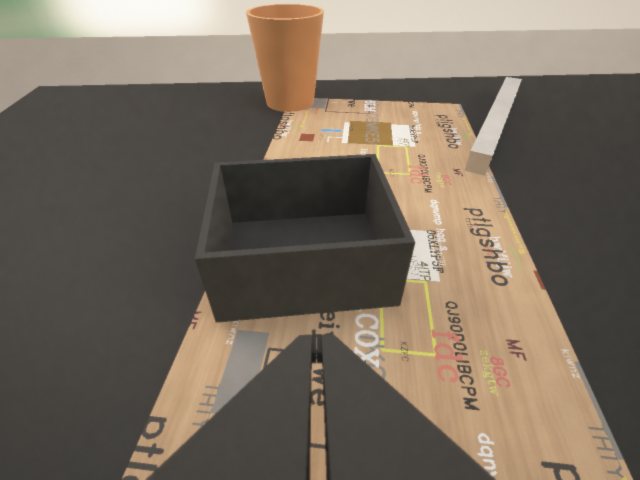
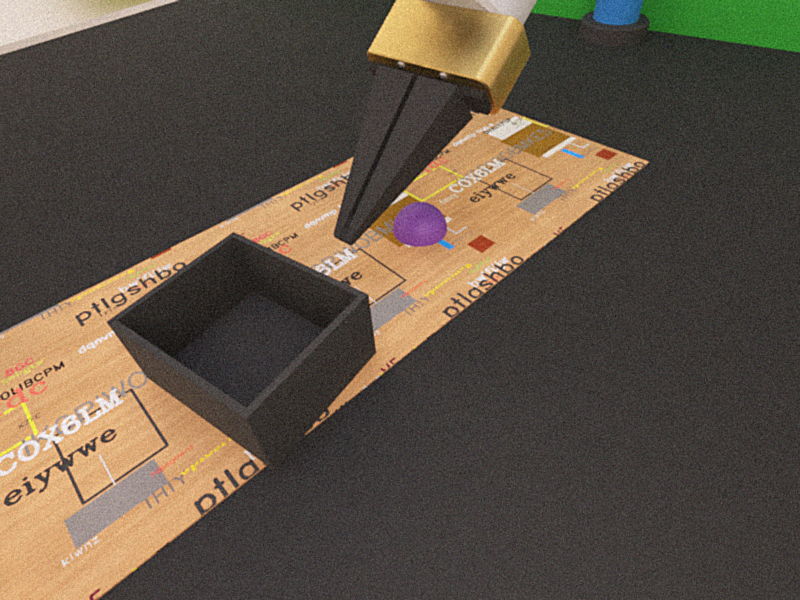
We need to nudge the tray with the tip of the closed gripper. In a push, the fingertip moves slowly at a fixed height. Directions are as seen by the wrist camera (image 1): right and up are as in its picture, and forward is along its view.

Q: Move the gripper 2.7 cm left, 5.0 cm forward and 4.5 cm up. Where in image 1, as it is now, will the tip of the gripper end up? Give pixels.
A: (271, 236)

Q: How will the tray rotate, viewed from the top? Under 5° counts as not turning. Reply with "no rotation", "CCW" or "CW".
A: CW
